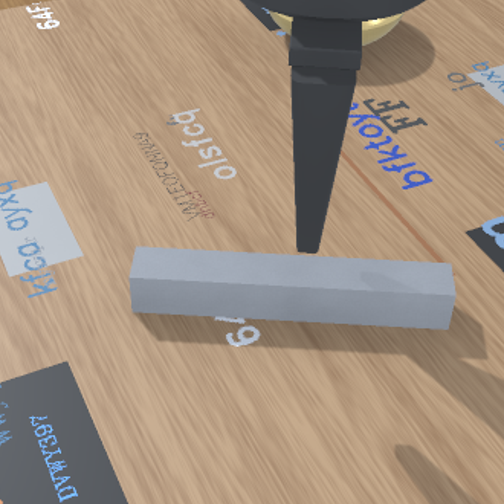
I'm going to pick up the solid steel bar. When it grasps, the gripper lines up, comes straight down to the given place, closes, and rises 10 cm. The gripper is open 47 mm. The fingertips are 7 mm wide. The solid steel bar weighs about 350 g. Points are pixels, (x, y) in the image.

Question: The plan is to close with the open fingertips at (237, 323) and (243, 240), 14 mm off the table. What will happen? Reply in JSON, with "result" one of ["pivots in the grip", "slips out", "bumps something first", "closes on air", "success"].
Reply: {"result": "success"}
